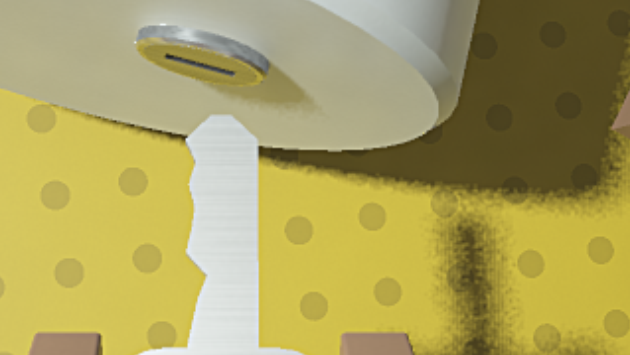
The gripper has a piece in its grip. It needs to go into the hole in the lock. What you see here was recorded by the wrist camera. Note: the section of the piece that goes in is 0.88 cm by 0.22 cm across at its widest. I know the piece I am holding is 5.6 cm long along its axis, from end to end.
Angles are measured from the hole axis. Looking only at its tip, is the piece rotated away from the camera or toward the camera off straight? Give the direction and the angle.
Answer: Away from the camera, 6°
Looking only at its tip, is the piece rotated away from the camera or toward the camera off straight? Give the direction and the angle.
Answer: Away from the camera, 6°
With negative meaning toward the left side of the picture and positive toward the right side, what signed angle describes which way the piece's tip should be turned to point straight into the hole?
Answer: +13°
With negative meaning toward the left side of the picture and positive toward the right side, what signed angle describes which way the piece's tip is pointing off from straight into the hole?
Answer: -13°
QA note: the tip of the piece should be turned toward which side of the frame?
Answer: Right
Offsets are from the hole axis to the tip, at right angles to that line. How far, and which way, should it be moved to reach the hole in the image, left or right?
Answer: 4 mm left
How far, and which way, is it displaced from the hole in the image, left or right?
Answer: 4 mm right
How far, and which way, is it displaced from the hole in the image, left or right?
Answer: 4 mm right
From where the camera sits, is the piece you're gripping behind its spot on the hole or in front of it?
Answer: In front
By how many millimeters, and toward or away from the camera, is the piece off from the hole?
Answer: 3 mm toward the camera.
